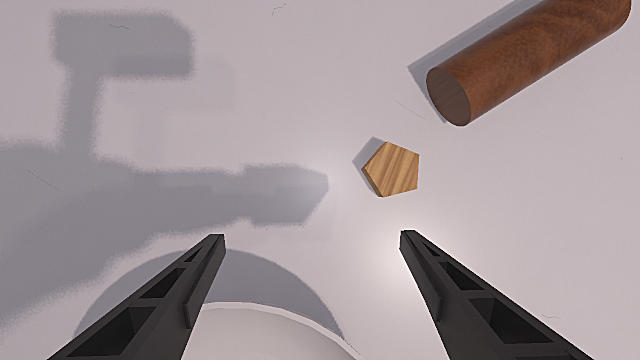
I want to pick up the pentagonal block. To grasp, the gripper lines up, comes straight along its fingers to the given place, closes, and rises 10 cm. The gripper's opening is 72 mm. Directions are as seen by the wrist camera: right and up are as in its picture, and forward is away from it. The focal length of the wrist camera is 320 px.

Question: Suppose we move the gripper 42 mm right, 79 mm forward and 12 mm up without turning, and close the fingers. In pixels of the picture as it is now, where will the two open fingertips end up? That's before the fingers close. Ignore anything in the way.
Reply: [324, 201] and [433, 199]

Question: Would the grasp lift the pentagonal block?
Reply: No

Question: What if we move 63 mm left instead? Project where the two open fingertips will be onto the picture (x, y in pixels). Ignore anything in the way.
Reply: [73, 243] and [249, 239]

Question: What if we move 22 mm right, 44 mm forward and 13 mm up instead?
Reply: [289, 203] and [420, 200]
